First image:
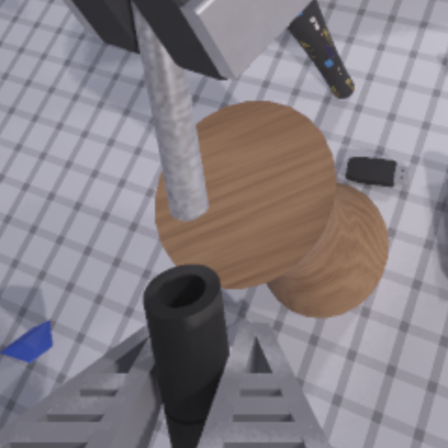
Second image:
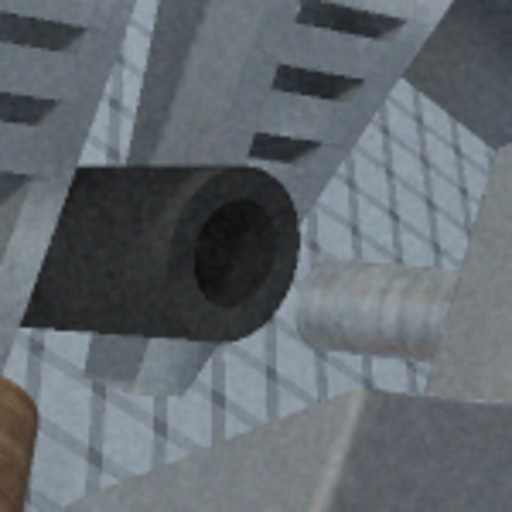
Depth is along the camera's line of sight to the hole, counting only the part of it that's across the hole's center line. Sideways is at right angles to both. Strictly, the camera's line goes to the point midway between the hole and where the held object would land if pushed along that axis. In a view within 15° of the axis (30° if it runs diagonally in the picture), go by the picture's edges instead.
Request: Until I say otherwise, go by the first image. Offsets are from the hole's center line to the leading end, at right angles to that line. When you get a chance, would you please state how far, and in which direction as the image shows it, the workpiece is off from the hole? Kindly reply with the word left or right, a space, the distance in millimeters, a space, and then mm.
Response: right 2.7 mm
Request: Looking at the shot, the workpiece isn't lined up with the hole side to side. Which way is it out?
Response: Right
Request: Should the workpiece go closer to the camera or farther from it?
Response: Closer
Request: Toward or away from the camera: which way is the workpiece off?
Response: Away from the camera
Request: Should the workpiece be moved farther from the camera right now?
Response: No
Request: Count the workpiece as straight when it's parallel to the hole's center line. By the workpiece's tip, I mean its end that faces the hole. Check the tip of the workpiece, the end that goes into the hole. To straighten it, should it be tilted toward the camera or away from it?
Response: Away from it
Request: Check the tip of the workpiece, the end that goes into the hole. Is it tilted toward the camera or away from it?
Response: Toward the camera
